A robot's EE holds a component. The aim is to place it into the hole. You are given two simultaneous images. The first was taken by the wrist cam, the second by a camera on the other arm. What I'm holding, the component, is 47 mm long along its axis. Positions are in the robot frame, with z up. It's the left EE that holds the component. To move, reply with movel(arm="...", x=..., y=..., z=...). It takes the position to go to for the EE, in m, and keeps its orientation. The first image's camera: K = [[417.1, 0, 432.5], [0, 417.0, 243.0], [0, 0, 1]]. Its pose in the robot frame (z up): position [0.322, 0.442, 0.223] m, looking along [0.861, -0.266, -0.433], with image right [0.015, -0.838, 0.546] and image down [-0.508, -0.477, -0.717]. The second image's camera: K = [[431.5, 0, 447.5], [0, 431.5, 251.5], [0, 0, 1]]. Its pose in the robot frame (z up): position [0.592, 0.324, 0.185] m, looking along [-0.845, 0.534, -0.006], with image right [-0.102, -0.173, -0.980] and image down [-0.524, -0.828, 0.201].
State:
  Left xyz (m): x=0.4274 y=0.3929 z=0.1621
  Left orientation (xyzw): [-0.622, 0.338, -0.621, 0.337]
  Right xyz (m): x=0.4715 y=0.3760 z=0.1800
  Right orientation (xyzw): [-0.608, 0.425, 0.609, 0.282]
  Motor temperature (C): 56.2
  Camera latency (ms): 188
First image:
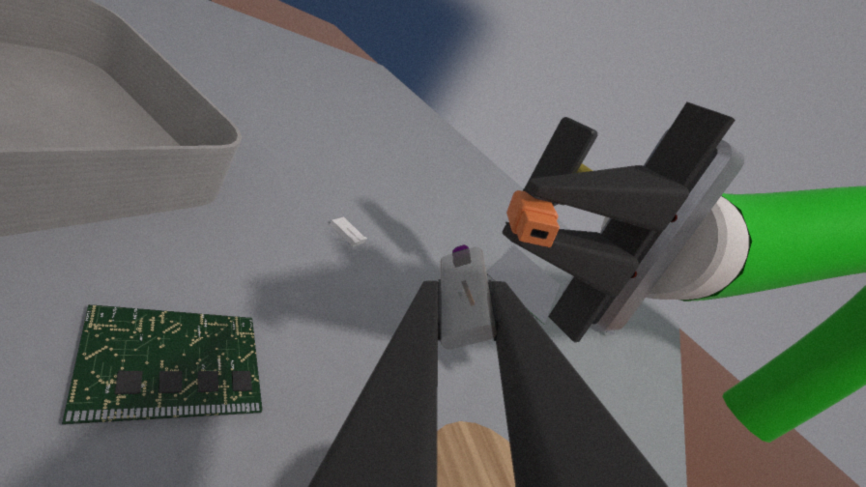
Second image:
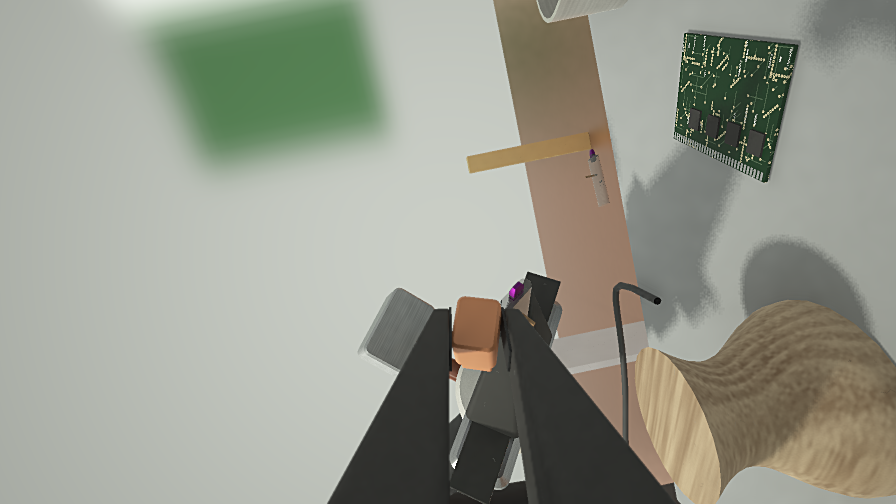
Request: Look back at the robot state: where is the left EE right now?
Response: x=0.4274 y=0.3929 z=0.1621

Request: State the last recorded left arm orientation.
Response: [-0.622, 0.338, -0.621, 0.337]

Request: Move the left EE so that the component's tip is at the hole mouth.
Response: movel(arm="left", x=0.4322, y=0.3703, z=0.1806)
